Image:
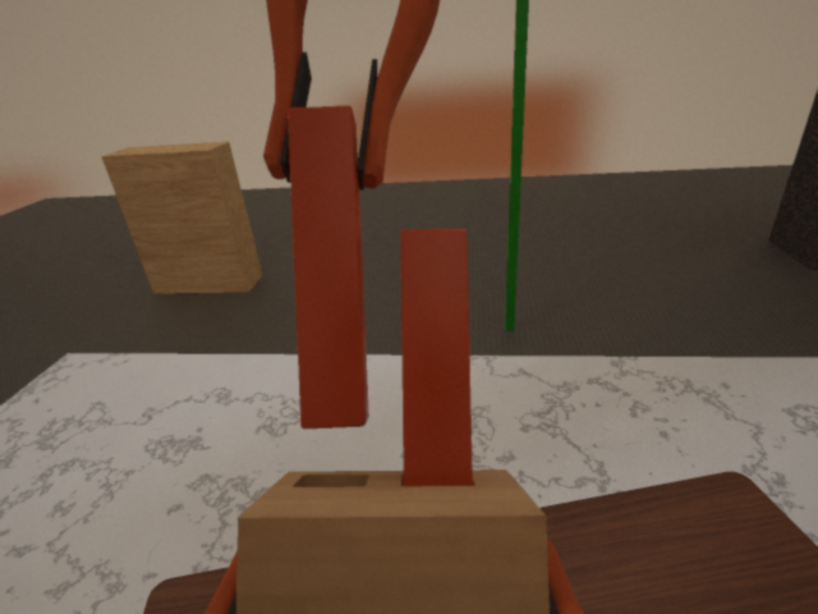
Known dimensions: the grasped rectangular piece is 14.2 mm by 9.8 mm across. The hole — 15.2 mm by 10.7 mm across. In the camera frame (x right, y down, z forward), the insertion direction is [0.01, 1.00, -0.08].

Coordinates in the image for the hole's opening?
[332, 480]
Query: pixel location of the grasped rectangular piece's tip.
[336, 424]
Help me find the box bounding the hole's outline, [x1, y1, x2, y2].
[290, 474, 370, 487]
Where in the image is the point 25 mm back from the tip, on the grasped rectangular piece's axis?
[331, 314]
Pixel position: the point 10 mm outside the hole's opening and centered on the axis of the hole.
[332, 433]
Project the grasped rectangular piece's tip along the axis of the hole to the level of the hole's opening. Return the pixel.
[336, 474]
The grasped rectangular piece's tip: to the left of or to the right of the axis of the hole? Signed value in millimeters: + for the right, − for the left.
0.8
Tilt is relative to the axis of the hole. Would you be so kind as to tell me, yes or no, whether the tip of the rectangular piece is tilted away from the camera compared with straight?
Yes
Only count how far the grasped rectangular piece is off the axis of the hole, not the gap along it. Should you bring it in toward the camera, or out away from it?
In toward the camera
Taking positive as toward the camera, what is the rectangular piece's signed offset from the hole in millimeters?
-5.1 mm
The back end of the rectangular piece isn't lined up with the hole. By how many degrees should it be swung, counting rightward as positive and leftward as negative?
+2°
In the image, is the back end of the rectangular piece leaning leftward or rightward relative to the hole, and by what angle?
Leftward, 2°
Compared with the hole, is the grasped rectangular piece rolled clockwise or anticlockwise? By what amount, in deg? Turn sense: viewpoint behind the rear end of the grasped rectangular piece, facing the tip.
1 deg anticlockwise
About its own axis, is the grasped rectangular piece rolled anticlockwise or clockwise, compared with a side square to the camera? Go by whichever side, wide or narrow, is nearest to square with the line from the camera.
Clockwise
